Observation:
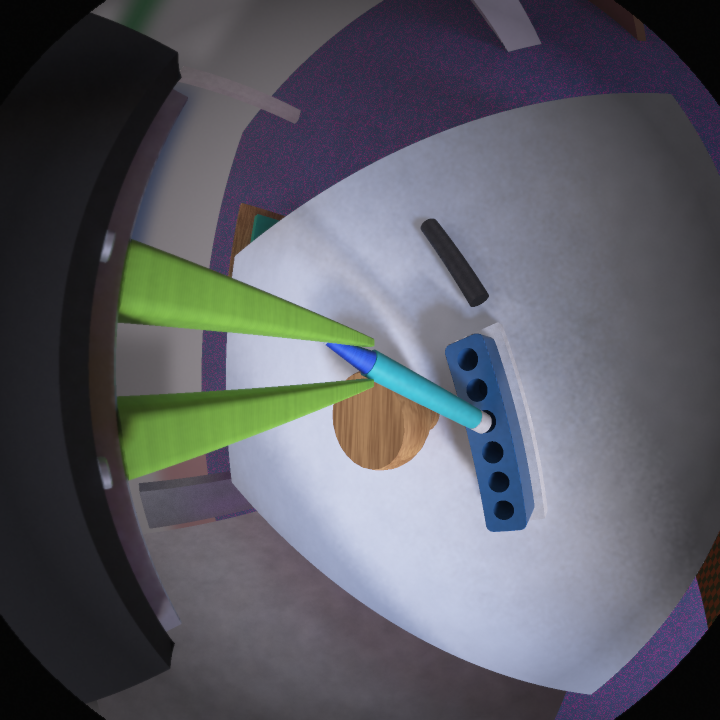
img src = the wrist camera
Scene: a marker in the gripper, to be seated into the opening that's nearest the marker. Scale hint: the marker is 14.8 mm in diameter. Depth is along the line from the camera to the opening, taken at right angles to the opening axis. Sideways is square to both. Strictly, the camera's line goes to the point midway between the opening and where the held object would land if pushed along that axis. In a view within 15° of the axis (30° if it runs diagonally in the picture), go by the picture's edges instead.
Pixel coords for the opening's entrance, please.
[485, 421]

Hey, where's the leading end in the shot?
[483, 423]

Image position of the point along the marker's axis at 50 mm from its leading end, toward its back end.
[438, 399]

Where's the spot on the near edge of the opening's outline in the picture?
[494, 415]

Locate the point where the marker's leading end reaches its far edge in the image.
[476, 427]

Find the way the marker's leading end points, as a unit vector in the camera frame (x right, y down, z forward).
[0.82, 0.43, 0.38]

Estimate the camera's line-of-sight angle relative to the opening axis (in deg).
21.5 deg

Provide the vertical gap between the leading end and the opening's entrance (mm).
8.5 mm

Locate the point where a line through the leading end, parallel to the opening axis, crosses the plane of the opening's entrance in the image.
[487, 421]

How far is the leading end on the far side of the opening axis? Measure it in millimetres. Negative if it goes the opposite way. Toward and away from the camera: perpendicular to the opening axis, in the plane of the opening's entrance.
-1.5

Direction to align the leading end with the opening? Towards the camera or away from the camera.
away

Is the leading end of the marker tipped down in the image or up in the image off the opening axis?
down

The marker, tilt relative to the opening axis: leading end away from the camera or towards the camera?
towards

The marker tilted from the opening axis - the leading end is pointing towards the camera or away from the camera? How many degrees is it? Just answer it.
towards, 1.6 deg
